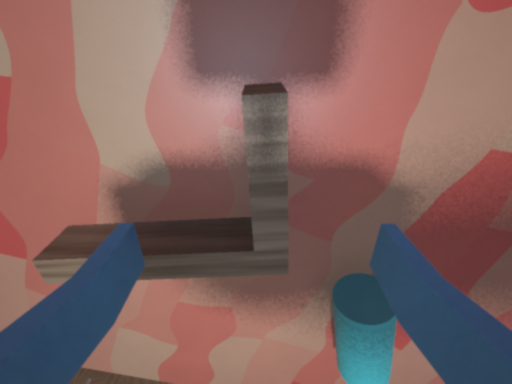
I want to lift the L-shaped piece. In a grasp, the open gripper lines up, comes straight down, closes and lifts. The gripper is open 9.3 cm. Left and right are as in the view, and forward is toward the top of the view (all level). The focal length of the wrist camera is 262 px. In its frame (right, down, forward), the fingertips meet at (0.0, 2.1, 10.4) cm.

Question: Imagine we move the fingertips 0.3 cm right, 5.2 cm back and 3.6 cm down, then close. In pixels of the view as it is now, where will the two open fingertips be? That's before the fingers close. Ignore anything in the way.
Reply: (186, 271) and (338, 271)

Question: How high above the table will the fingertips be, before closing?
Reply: 1.6 cm

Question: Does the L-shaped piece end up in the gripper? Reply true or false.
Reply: false

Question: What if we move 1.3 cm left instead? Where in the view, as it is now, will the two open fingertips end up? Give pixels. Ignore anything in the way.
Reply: (106, 245) and (341, 245)

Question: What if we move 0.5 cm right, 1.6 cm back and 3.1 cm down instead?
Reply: (179, 229) and (354, 229)
